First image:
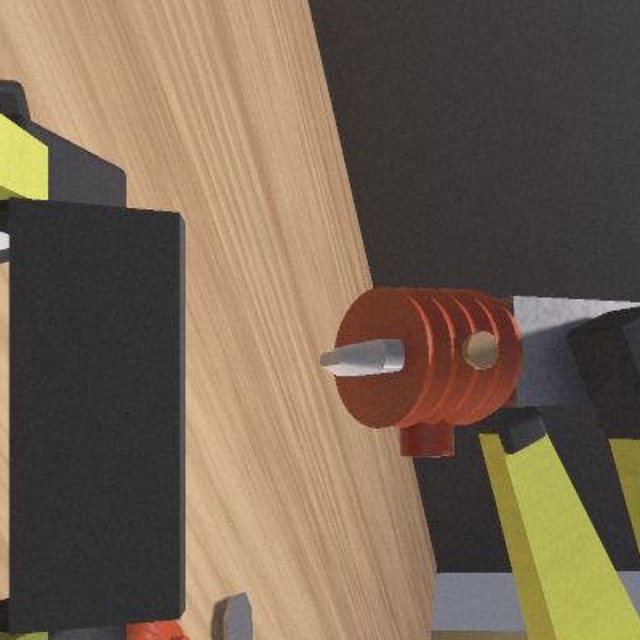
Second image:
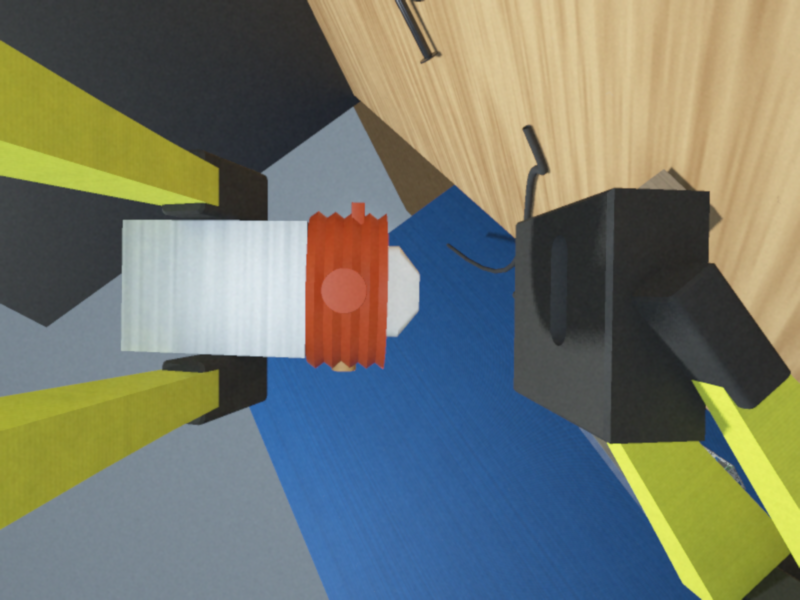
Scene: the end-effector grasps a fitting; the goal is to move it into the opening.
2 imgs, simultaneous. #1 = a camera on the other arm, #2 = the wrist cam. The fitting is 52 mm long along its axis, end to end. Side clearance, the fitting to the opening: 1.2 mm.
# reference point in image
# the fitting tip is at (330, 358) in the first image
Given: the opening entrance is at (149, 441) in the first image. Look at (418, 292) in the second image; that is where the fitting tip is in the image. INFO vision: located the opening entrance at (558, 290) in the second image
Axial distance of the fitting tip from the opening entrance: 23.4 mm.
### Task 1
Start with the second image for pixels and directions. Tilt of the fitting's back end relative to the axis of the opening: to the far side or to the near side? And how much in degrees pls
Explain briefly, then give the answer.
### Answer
If it were straight, the fitting would be seen about 80° from end-on
It's seen about 82° from end-on
Its back end leans 82 - 80 = 2° to the far side, so its tip points to the near side
=> far side, 2°

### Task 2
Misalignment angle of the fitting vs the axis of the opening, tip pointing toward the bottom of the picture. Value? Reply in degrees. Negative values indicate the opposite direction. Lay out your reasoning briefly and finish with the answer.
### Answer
Tip at (418, 292)
50 mm back along its center line: (147, 285)
If it were straight, that would be at (143, 290)
The difference has a component of 4.3 px toward the top of the picture
At about 5.52 px/mm, that's 4.3 / 5.52 = 0.8 mm
Its back end leans asin(0.8 / 50) = 1° that way, so its tip points toward the bottom of the picture
=> 1

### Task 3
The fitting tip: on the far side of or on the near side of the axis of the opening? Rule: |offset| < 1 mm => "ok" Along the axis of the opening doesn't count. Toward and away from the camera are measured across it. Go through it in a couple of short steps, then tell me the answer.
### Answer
The second image: tip at (418, 292), opening at (558, 290)
The first image: tip at (330, 358), opening at (149, 441)
Let g be the gap along the axis, d the offset away from the second image's camera, and s the offset downward in the second image
s ≈ 0.5 mm
In the second image it looks 25.8 mm out along the axis: 0.91 g + 0.42 d = 25.8
In the first image it looks -10.6 mm across the axis (down is positive): -1.0 d + 0.03 s = -10.6
Solving: g = 23.5 mm, d = 10.6 mm
=> far side

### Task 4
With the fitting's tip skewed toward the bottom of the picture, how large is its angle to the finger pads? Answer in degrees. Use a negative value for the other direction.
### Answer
1
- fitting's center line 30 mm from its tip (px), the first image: (520, 357)
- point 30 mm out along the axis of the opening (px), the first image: (373, 438)
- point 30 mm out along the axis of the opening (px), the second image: (390, 289)
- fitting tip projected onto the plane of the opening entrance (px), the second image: (534, 293)
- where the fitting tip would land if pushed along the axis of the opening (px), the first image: (150, 353)

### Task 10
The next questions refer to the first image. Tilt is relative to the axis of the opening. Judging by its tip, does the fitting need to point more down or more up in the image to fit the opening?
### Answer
up

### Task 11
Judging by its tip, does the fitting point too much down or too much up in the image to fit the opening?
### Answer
down

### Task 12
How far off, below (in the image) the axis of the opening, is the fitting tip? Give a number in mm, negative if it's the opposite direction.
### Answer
-10.7
